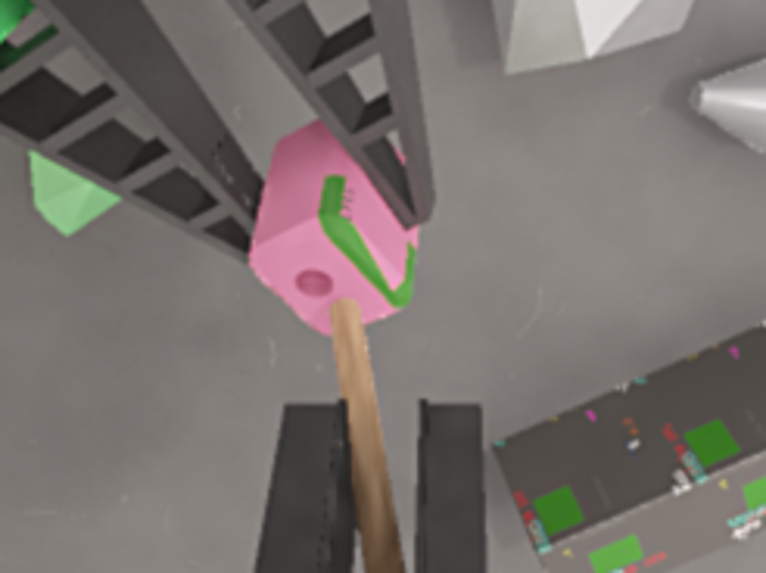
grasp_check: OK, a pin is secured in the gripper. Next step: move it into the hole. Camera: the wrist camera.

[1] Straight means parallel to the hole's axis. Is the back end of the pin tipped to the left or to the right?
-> right

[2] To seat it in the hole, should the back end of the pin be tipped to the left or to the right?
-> left

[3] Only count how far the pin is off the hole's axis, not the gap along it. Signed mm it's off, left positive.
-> -4.7 mm

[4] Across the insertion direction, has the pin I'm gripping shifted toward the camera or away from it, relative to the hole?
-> It has shifted away from the camera.

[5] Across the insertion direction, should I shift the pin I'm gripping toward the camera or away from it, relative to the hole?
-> I should shift it toward the camera.

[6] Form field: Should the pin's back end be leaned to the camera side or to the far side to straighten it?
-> The back end should be leaned 13° to the far side.
